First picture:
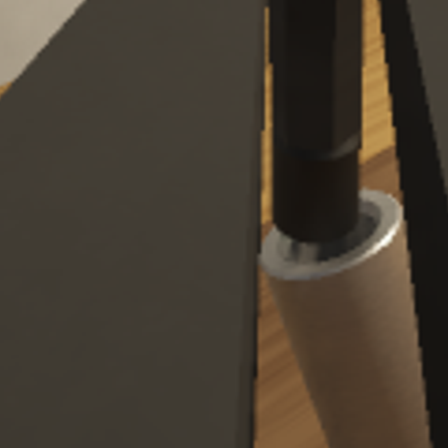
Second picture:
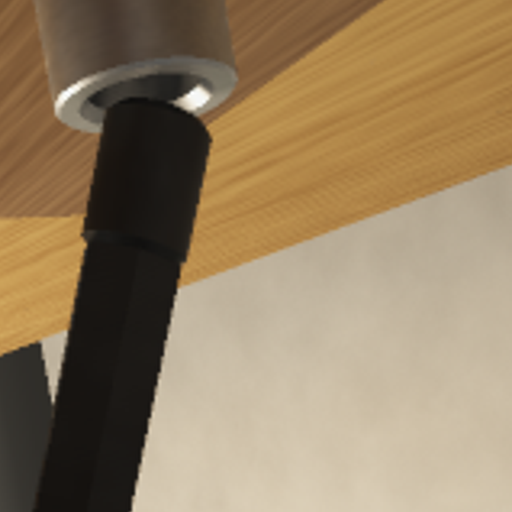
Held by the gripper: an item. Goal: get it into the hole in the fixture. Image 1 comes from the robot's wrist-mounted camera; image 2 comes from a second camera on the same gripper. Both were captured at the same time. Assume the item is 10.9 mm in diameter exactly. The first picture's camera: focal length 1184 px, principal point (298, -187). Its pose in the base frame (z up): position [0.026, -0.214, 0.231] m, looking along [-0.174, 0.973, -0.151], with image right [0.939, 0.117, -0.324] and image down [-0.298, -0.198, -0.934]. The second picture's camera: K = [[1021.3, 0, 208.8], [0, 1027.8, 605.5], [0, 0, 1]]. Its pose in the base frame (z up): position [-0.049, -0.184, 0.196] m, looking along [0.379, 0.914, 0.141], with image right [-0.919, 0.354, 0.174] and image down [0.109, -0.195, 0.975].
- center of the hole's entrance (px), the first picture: (329, 230)
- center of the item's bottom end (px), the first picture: (315, 219)
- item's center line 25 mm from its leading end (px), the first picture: (316, 43)
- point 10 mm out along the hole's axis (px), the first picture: (302, 157)
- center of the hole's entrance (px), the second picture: (146, 101)
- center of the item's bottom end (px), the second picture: (160, 117)
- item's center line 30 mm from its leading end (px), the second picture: (100, 417)
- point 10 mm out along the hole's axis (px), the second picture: (164, 205)
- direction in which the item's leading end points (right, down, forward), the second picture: [0.21, -0.97, -0.10]
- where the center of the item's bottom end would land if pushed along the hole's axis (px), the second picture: (157, 97)
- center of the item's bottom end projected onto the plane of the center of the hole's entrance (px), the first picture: (320, 232)

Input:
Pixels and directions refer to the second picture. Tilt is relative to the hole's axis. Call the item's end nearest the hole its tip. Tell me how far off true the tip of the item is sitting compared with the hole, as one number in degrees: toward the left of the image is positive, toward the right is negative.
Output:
-22°

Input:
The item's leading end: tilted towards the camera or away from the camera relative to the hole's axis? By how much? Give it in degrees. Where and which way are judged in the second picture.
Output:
away, 2 degrees

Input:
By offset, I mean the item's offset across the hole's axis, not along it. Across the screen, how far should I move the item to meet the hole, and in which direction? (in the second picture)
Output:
1 mm to the left

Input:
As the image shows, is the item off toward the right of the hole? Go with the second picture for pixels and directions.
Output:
Yes

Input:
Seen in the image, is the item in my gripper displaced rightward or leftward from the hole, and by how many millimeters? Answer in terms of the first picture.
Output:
Leftward, 1 mm

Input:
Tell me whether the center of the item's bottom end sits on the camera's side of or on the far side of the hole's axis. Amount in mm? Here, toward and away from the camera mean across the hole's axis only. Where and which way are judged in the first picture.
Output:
0 mm
